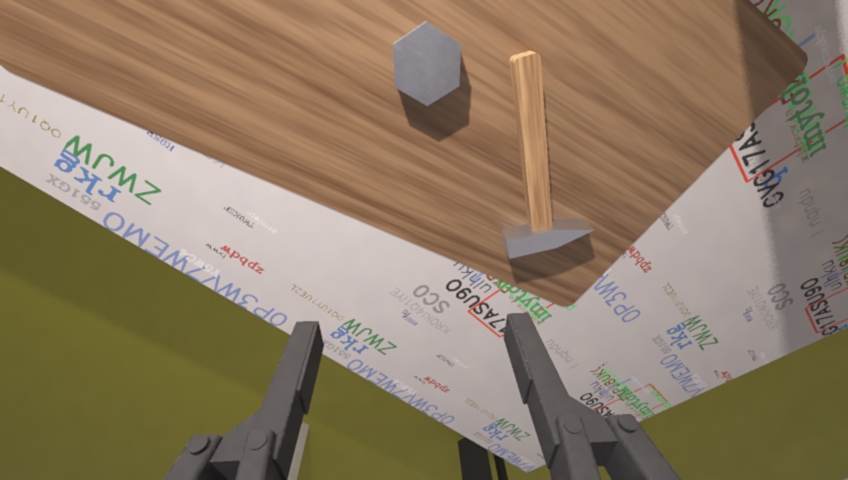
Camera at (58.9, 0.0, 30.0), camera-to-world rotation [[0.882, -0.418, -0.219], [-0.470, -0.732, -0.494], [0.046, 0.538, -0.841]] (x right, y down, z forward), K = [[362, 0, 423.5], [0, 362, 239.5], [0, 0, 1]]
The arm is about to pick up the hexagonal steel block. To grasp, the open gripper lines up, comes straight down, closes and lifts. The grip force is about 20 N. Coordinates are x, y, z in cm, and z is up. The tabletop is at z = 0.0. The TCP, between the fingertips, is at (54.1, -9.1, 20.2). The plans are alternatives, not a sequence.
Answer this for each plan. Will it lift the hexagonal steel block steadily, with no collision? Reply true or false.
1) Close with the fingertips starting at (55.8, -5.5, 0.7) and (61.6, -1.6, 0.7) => true
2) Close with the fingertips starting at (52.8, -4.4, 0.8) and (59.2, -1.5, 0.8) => false
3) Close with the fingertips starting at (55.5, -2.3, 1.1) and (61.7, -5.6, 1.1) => true
